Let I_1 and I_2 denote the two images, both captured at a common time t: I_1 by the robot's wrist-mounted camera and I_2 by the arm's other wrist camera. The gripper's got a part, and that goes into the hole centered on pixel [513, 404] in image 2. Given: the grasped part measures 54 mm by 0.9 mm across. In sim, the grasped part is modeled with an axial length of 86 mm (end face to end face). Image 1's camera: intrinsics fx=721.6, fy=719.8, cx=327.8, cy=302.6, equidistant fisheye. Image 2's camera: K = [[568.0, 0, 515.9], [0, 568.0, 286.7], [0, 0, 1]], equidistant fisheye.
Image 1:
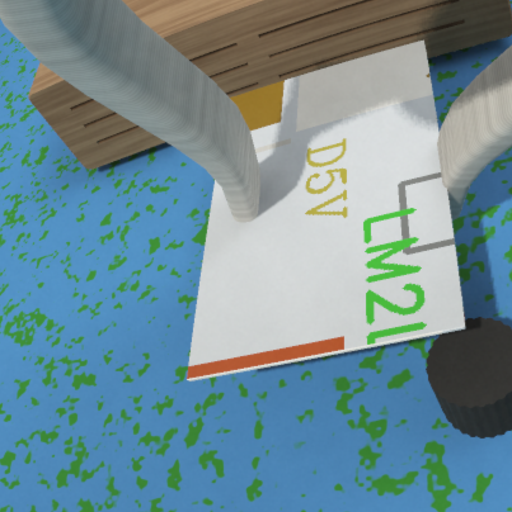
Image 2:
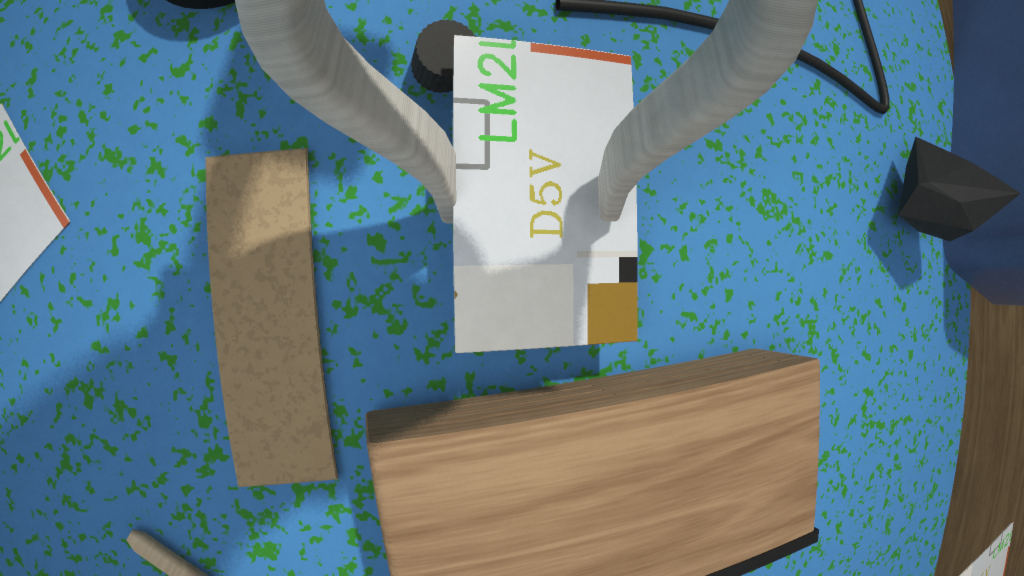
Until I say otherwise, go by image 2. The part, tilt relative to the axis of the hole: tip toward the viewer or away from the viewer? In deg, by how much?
Away, 1°

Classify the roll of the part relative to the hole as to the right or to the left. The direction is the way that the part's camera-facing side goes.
Right

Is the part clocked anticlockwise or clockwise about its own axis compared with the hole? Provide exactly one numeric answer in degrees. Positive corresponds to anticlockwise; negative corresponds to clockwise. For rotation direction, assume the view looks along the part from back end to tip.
2

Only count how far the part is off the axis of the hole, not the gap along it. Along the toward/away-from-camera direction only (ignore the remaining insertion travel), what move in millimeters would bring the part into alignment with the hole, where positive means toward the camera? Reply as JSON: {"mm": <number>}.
{"mm": 3}

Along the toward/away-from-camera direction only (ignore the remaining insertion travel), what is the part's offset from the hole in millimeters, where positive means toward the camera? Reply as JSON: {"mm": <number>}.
{"mm": -3}

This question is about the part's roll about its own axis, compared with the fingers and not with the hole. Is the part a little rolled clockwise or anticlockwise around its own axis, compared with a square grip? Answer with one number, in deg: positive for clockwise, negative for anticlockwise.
-19

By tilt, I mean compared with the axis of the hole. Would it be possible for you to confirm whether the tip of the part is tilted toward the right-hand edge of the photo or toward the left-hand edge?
It is tilted toward the left-hand edge.
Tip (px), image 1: (323,69)
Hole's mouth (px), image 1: (362,27)
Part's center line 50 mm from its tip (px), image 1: (320,209)
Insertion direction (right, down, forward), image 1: [-0.08, -0.82, 0.57]
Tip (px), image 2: (551,347)
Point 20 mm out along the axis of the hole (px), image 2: (506,333)
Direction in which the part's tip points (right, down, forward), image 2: [0.01, 1.00, 0.05]
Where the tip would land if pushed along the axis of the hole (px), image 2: (555,398)
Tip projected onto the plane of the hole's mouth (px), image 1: (319,38)

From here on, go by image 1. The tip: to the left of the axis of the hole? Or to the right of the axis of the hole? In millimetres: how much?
Left, 12 mm

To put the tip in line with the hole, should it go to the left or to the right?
Right

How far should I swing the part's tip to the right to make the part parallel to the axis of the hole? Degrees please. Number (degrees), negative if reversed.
-5

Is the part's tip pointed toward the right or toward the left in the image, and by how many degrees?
Toward the right, 5°

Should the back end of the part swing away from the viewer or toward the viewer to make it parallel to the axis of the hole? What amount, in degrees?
Away, 1°
